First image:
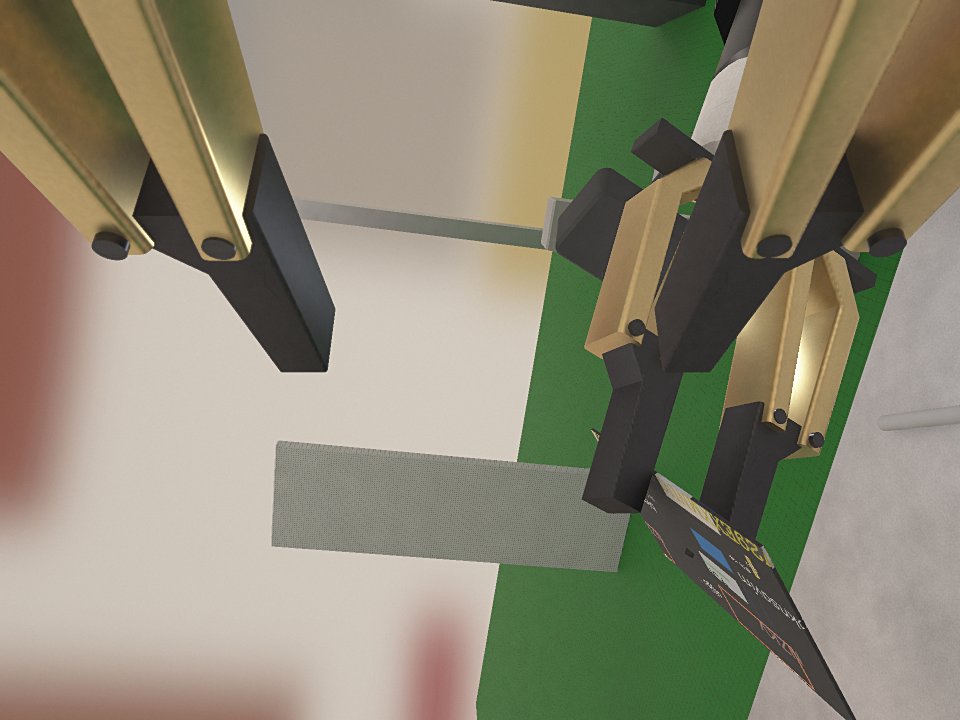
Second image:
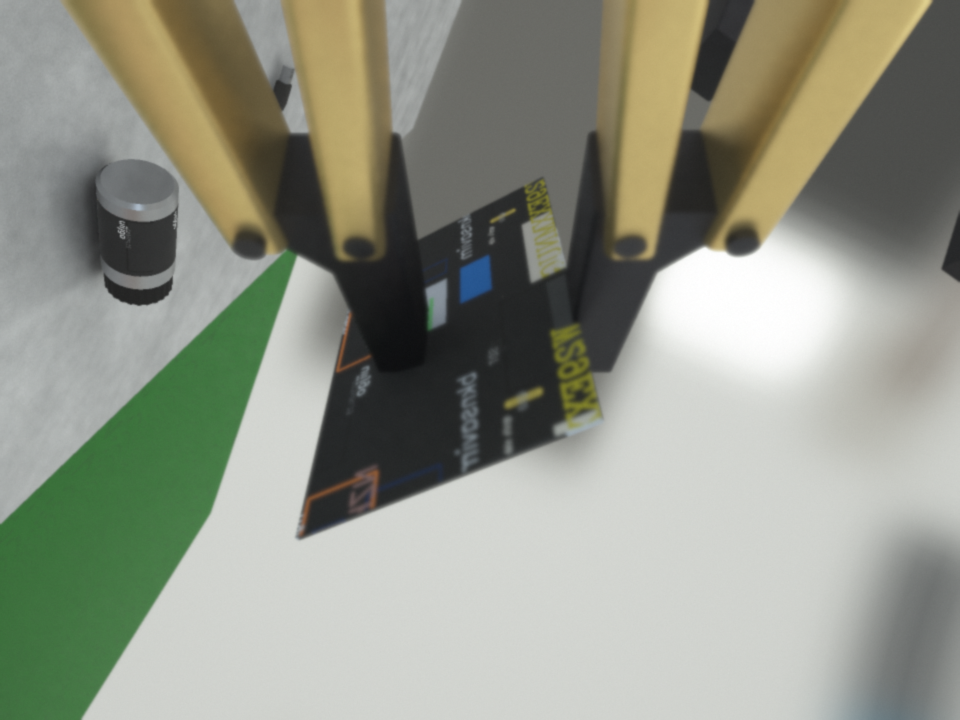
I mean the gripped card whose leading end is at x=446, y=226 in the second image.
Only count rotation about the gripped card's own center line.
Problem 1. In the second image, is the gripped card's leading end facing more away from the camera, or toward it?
Away
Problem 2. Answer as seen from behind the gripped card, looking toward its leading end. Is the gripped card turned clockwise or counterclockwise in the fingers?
Counterclockwise
